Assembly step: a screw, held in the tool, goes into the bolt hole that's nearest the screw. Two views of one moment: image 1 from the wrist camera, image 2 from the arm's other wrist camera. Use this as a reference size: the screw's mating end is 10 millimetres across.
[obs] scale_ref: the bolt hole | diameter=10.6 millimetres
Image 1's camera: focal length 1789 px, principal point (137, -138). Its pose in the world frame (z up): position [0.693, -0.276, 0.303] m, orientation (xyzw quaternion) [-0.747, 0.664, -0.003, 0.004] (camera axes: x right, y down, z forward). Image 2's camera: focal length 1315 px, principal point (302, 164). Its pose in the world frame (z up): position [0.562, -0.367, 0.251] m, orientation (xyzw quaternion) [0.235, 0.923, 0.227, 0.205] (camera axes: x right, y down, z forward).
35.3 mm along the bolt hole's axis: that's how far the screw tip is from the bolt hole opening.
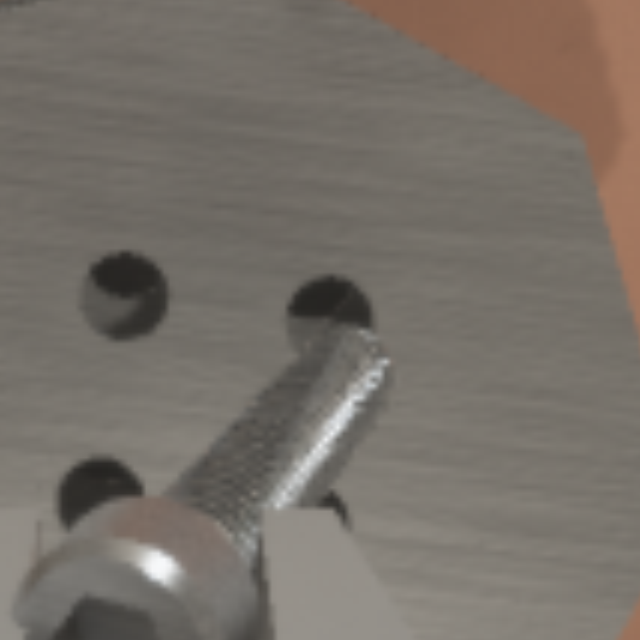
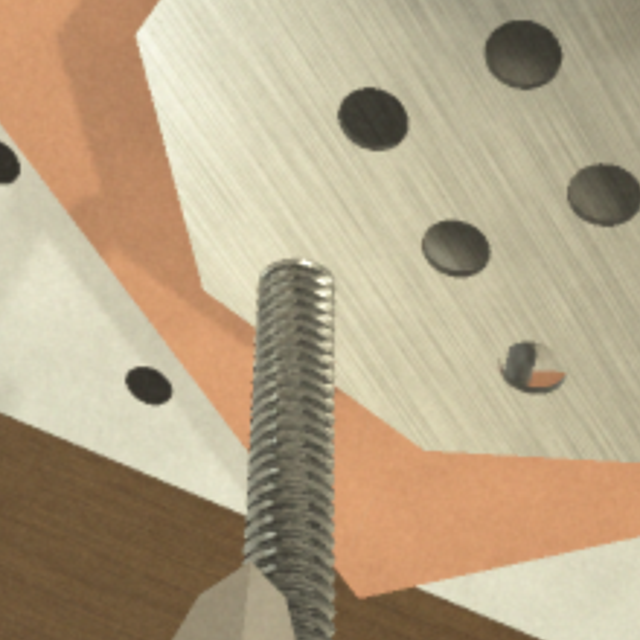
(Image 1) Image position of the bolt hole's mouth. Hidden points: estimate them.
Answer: (329, 320)
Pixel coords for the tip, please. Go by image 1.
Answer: (349, 373)
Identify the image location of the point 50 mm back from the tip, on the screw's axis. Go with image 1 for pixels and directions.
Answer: (187, 568)
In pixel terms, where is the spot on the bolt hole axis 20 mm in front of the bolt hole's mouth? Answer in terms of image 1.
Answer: (349, 366)
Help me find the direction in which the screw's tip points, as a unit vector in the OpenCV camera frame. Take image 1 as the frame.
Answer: [0.35, -0.02, 0.94]
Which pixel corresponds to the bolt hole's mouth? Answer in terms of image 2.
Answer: (373, 119)
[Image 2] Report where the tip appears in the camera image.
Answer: (296, 280)
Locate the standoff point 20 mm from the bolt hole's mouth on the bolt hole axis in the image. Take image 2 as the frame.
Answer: (339, 193)
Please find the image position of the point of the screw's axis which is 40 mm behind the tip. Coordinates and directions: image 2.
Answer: (288, 582)
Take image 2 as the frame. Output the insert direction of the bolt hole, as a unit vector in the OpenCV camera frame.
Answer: [0.27, -0.52, 0.81]
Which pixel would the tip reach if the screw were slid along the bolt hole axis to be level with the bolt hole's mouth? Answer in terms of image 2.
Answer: (362, 139)
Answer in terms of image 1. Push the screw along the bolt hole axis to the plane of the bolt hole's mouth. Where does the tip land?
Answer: (314, 291)
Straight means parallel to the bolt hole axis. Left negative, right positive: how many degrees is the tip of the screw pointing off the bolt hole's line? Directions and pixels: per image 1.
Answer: 20°
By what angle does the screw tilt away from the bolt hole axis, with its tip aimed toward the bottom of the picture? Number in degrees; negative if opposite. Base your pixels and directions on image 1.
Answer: -2
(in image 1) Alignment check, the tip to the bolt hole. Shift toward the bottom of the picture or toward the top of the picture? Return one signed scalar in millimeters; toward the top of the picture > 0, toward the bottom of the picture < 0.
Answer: -3.5
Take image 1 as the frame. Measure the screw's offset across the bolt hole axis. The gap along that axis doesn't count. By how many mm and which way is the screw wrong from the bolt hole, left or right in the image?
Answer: 1.8 mm left
